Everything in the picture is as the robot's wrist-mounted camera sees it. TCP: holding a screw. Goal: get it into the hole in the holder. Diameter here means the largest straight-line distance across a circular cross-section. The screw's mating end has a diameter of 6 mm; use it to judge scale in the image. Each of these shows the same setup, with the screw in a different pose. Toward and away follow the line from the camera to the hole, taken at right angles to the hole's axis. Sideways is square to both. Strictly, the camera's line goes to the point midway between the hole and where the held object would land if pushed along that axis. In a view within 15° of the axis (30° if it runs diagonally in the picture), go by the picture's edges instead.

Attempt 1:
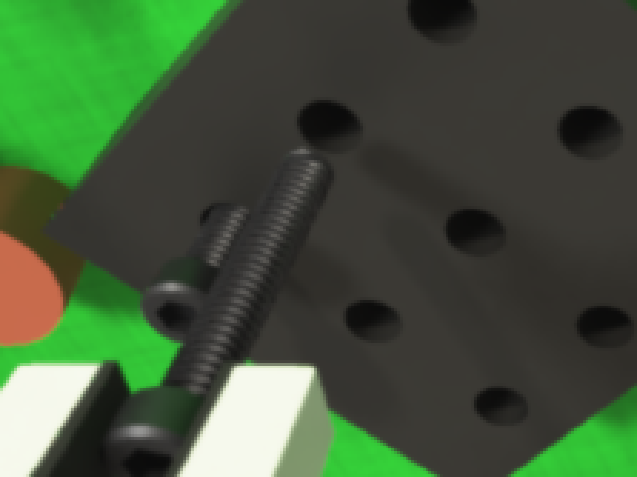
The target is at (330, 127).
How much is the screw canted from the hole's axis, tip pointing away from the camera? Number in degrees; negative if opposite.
0
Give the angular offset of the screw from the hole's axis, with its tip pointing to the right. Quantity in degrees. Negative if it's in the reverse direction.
0
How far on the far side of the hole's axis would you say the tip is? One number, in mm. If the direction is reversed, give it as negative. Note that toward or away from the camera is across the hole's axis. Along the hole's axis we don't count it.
0.0

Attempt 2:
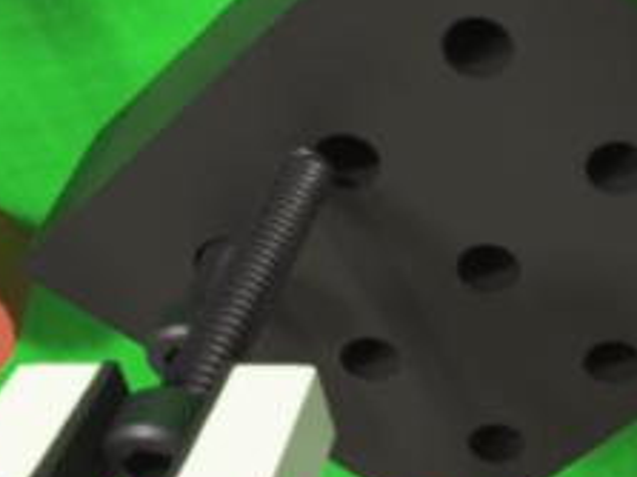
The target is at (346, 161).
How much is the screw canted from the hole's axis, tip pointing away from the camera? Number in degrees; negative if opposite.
-2
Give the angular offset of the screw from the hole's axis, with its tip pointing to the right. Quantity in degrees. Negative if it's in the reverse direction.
5

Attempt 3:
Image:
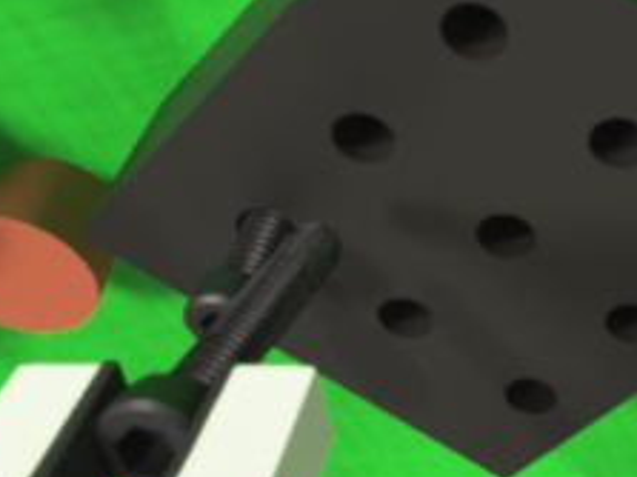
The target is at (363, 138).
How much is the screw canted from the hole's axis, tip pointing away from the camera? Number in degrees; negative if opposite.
17
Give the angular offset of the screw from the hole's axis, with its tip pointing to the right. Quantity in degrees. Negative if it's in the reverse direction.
8
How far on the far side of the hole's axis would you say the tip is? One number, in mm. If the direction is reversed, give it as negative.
7.3

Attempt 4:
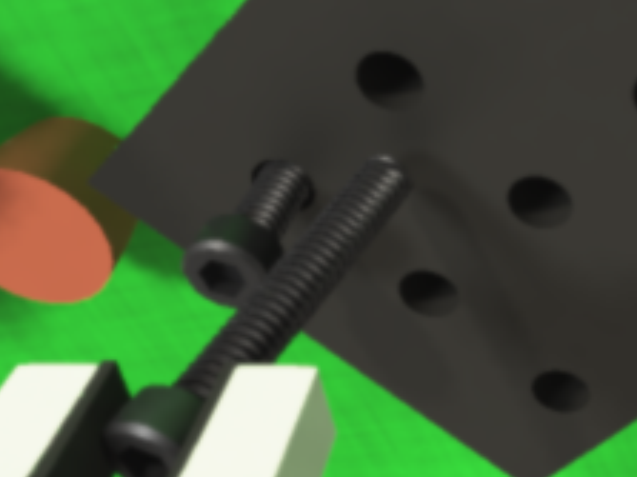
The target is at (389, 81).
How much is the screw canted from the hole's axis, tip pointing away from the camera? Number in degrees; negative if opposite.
-5
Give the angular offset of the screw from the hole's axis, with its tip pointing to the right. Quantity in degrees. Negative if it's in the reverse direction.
8
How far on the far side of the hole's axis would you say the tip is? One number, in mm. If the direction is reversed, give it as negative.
8.3

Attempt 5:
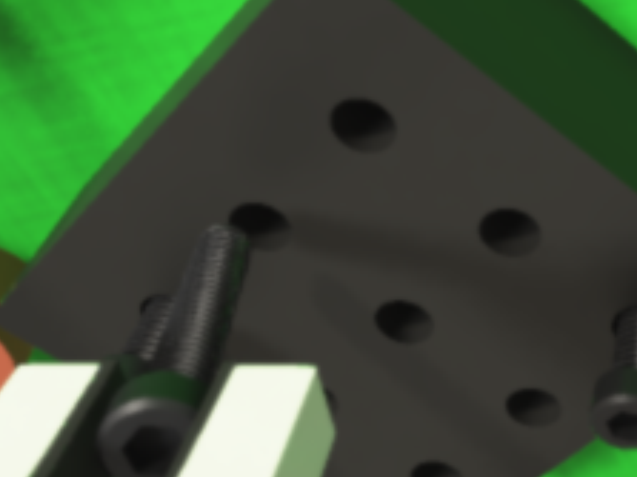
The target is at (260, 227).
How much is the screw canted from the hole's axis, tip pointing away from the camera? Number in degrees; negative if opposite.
22
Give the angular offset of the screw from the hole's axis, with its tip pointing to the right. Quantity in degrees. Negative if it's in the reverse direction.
-4
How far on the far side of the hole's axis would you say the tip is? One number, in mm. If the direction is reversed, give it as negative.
-3.2

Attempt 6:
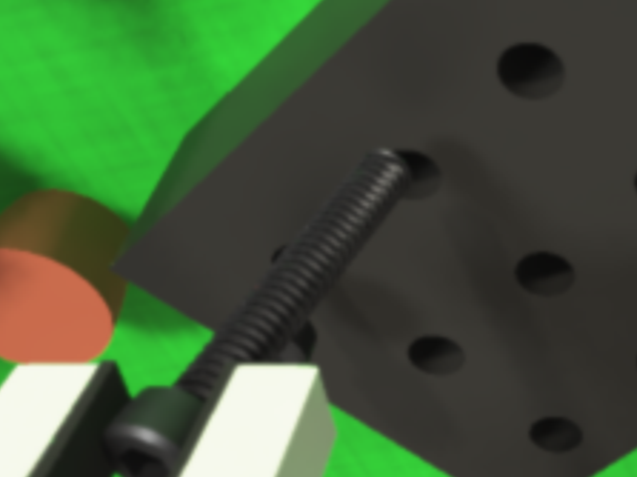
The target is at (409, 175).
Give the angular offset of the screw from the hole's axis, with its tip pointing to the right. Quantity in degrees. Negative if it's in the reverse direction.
14
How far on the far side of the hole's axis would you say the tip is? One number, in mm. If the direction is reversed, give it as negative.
-6.7

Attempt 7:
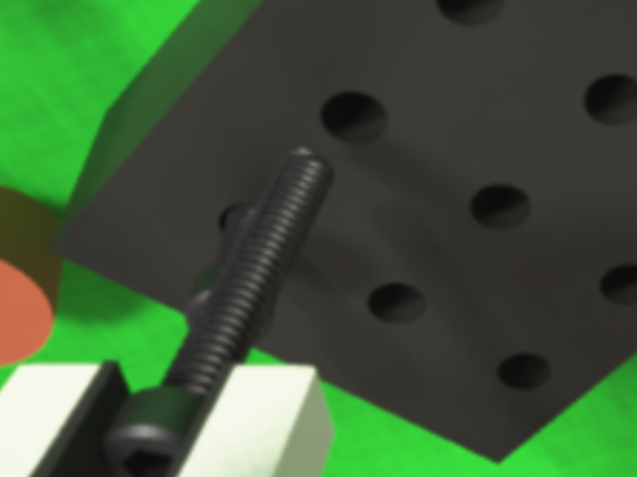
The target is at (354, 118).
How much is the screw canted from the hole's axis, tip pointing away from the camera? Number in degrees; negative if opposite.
0
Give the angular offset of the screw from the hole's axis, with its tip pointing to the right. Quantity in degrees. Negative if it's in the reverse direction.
10
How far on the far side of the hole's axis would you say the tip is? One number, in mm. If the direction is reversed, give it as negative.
1.6

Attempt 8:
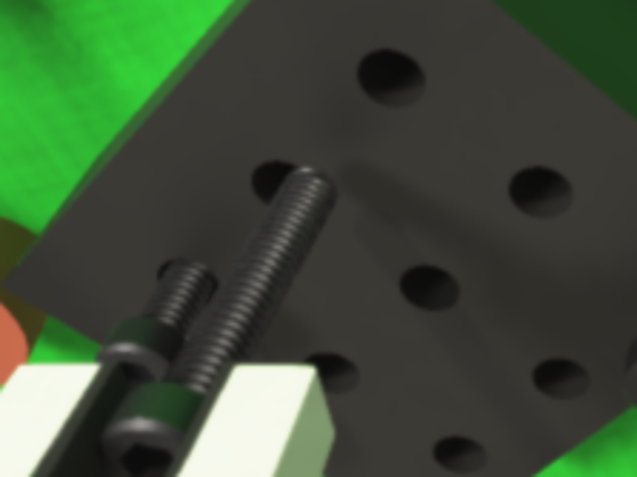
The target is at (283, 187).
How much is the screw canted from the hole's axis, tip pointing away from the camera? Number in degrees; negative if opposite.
3
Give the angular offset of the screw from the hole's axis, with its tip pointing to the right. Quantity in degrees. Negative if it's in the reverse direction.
2
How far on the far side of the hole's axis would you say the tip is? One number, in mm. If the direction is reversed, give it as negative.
-6.4
